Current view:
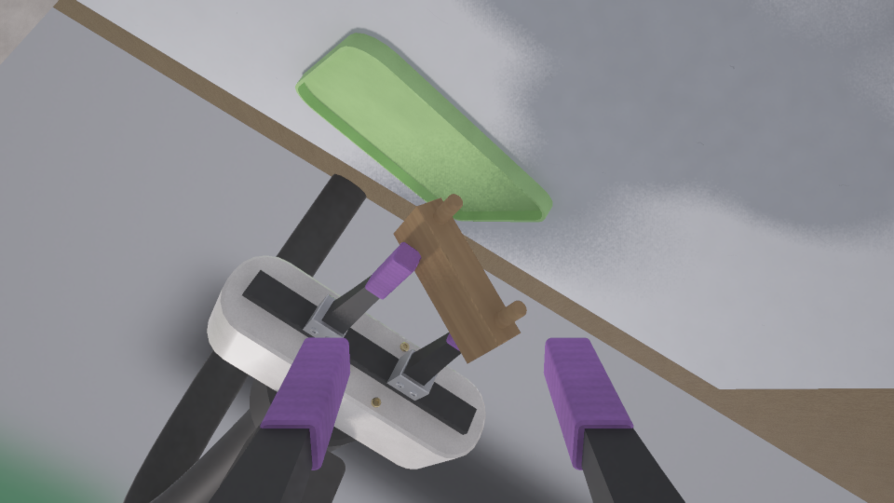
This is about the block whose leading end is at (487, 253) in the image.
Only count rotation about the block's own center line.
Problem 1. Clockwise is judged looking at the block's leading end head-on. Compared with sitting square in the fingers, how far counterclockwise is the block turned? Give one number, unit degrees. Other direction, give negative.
-32

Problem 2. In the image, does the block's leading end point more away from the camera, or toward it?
toward
